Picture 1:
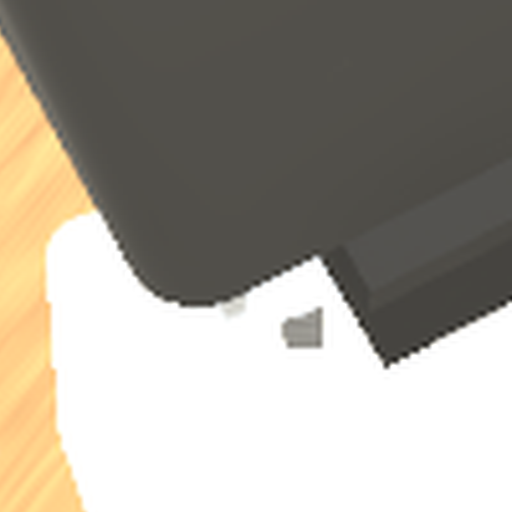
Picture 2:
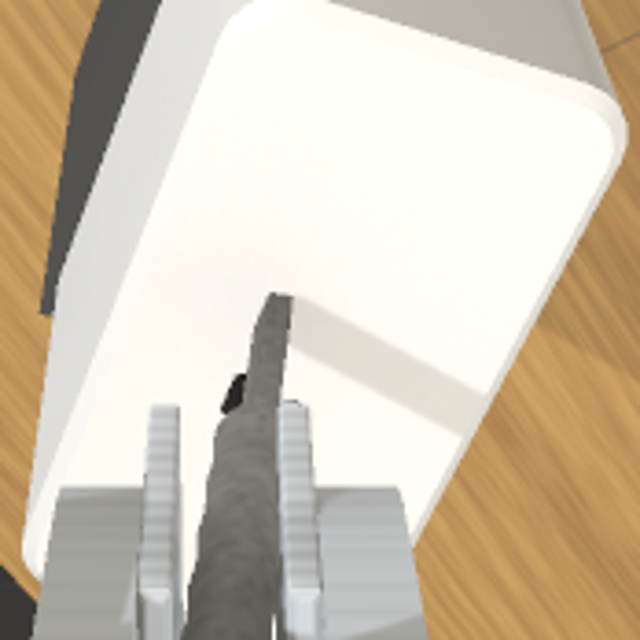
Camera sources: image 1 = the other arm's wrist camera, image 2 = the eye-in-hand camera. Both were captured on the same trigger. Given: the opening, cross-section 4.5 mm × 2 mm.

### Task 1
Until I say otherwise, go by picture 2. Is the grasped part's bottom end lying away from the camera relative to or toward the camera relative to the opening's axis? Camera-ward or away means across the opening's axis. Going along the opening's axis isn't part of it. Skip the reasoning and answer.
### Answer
toward
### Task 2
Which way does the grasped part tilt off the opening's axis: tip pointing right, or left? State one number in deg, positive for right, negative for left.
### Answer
6.0
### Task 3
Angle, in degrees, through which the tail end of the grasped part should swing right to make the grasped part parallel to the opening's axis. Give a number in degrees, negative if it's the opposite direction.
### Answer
6.0
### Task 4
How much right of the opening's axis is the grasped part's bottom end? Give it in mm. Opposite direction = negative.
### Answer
2.4
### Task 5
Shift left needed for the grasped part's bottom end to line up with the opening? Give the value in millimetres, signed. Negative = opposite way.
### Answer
2.4
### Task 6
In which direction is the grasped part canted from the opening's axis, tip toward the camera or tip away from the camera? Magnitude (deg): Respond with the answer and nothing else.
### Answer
away, 1.9 deg
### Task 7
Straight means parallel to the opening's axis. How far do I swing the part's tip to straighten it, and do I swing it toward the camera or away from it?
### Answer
1.9°, toward the camera
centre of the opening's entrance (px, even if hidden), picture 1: (386, 329)
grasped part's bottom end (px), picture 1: (304, 341)
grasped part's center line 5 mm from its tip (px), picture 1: (301, 319)
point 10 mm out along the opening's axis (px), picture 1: (382, 272)
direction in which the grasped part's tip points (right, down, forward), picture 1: [-0.05, 0.34, 0.94]
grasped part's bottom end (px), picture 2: (272, 313)
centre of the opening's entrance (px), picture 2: (240, 396)
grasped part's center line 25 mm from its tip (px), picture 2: (237, 565)
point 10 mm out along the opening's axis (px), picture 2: (241, 492)
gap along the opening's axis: 0.2 mm
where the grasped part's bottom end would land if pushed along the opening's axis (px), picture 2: (272, 311)
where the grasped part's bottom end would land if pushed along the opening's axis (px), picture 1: (304, 343)
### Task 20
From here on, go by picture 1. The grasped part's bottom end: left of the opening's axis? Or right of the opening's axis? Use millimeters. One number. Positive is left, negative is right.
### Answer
7.8
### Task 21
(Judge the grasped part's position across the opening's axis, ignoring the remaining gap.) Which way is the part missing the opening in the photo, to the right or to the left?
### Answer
It's missing it to the left.
